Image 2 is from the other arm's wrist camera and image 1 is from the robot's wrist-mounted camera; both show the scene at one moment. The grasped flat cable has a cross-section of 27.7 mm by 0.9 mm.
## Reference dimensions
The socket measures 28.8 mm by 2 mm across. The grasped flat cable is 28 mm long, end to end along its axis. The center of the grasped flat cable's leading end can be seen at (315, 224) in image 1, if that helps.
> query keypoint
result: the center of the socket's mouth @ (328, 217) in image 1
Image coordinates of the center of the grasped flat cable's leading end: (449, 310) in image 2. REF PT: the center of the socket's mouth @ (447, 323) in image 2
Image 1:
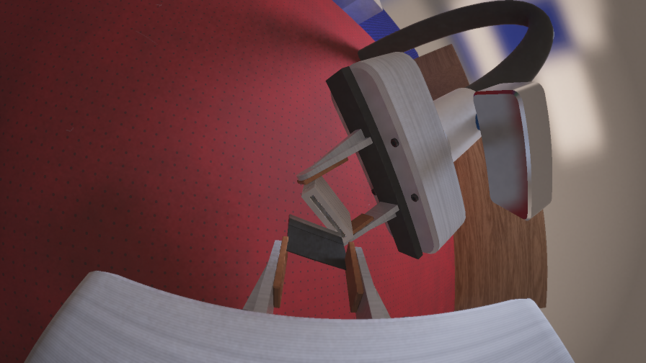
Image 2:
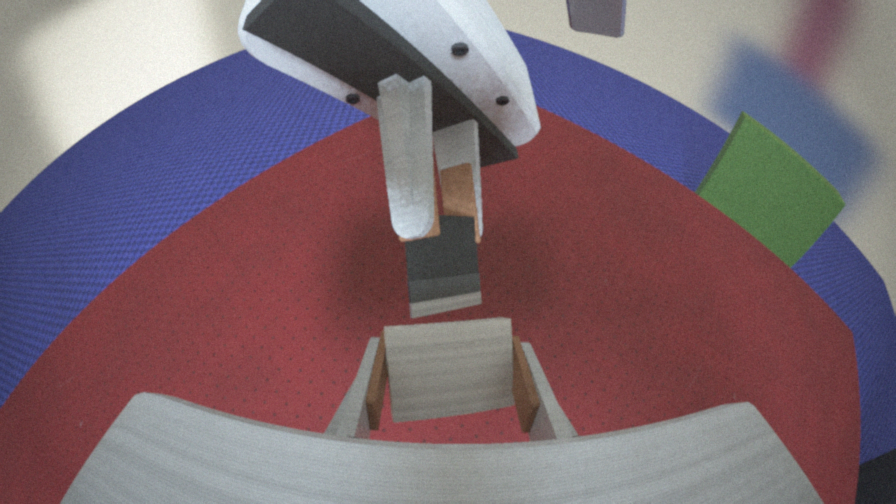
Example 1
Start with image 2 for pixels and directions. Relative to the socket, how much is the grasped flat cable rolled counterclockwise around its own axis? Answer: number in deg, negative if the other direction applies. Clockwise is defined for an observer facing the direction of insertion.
28

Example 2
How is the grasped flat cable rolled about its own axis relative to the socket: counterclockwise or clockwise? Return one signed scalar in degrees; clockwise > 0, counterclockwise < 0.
-28

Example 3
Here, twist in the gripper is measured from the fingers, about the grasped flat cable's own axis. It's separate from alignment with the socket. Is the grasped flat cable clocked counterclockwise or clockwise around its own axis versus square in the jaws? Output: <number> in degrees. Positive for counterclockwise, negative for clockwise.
-19

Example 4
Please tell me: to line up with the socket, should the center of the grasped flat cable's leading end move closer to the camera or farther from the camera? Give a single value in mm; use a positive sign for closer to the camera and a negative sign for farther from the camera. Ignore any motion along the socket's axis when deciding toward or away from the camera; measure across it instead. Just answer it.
6.7

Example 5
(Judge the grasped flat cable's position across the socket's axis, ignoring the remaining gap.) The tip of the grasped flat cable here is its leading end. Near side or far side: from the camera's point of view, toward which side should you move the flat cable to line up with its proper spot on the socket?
Near side

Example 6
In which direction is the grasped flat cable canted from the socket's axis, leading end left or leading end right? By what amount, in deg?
right, 1°

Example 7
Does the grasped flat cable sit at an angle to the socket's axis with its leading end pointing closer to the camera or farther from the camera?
farther

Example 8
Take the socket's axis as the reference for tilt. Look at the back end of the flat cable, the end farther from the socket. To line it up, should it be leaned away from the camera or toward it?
Away
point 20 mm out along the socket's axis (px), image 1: (328, 241)
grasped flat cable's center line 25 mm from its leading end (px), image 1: (319, 256)
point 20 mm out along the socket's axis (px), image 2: (443, 252)
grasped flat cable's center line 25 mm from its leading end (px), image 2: (442, 226)
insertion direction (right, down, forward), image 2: [0.06, 0.99, -0.13]
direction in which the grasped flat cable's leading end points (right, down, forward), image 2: [0.08, 1.00, -0.02]
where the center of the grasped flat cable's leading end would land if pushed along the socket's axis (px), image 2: (449, 321)
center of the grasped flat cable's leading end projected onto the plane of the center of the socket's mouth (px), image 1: (315, 221)

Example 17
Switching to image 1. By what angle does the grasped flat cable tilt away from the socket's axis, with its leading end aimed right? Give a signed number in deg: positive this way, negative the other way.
-6

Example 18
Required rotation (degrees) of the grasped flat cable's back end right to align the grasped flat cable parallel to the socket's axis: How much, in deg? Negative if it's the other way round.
-6
